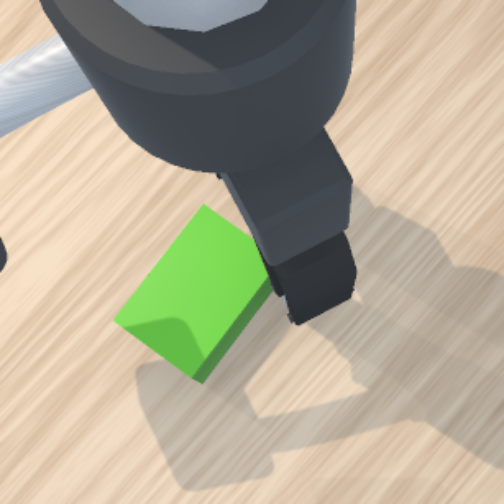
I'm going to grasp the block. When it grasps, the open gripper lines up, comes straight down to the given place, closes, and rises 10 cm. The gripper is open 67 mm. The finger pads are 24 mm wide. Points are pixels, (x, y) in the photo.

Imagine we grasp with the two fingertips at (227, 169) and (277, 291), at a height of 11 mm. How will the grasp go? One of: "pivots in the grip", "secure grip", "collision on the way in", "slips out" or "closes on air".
collision on the way in
